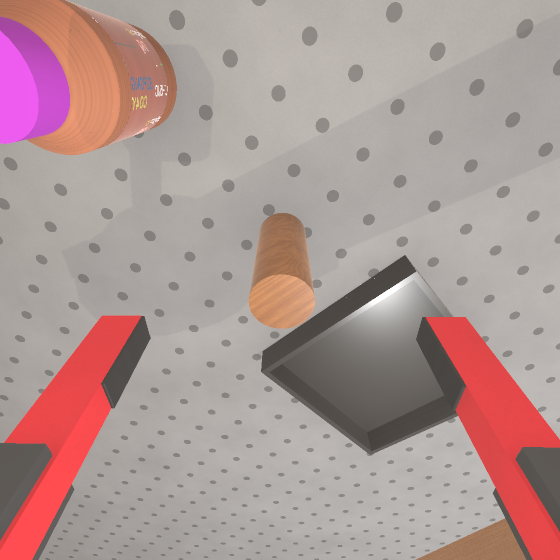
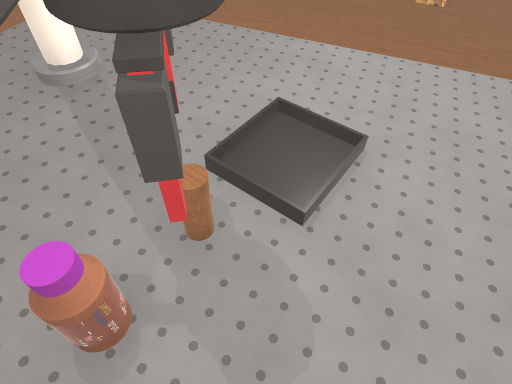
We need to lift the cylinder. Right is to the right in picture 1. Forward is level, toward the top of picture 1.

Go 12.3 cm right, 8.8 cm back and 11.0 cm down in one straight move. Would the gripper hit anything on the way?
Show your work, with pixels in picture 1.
Path of the gripper's tip: (282, 327) to (442, 324)
Height above the table: 9.6 cm to -1.4 cm
After 12.8 cm, a finger hits the tray at (341, 323).
Answer: Yes
